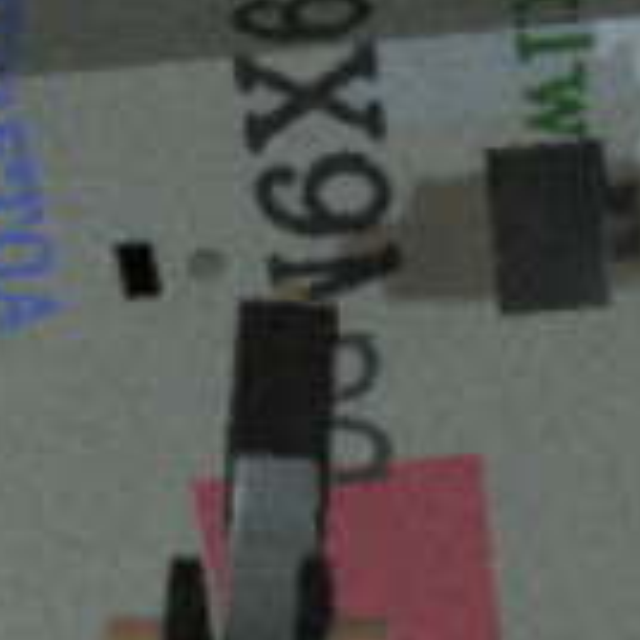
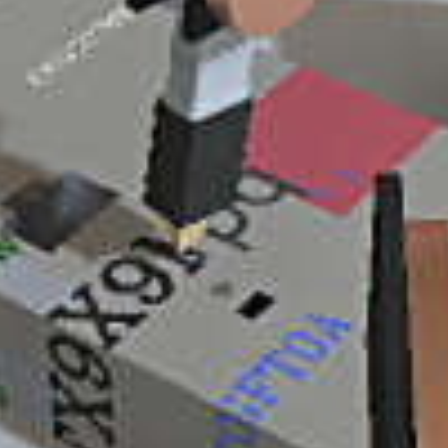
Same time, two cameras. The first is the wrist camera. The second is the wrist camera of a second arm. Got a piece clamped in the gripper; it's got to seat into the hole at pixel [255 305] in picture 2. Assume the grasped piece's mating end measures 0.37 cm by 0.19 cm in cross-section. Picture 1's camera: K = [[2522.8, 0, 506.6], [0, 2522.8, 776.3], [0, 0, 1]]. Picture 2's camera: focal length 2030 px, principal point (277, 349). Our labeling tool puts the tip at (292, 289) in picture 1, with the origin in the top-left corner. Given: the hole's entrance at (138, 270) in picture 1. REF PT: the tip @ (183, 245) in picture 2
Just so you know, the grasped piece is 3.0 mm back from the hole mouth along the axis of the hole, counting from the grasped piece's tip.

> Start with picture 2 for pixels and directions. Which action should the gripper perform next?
Swing the piece's tail end 7 deg left and 3 deg toward the camera, pivoting on its tip. Turn it 10 deg counterclockwise, as seen from its tail end. Move the piece 7.5 mm right and 6.0 mm toward the camera. Then push it straight in.
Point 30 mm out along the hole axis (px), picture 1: (116, 589)
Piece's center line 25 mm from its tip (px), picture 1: (269, 595)
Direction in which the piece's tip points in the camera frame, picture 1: [0.00, -0.80, 0.60]
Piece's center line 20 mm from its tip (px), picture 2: (207, 84)
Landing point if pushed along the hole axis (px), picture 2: (183, 267)
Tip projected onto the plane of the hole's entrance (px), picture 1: (291, 262)

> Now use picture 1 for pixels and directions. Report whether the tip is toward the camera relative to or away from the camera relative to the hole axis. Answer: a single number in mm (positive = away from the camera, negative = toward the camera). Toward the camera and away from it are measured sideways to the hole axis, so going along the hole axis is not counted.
-1.3

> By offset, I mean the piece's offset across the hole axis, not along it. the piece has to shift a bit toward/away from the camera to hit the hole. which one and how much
away, 1.3 mm
